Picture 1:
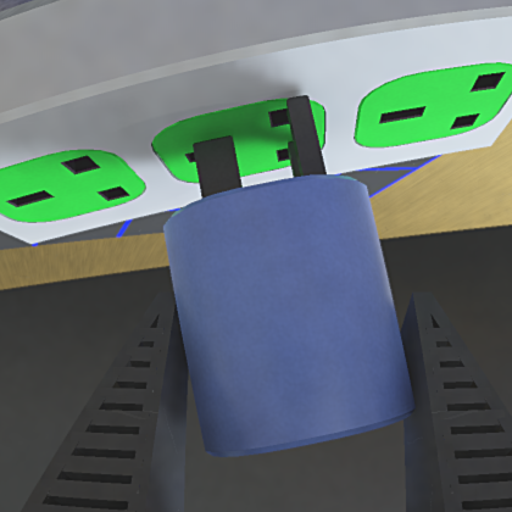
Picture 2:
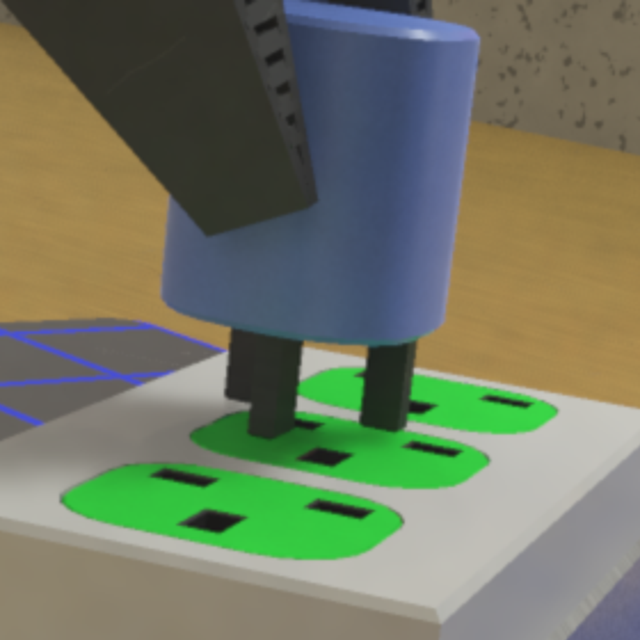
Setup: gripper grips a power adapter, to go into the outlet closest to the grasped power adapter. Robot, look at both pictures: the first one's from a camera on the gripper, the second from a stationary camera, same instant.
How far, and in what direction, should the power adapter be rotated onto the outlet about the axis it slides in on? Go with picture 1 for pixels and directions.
2 degrees counterclockwise
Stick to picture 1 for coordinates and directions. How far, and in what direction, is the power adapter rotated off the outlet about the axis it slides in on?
2 degrees clockwise
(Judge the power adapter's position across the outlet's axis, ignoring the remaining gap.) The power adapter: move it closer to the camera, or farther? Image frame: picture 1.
Farther
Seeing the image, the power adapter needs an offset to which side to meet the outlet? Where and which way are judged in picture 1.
The left
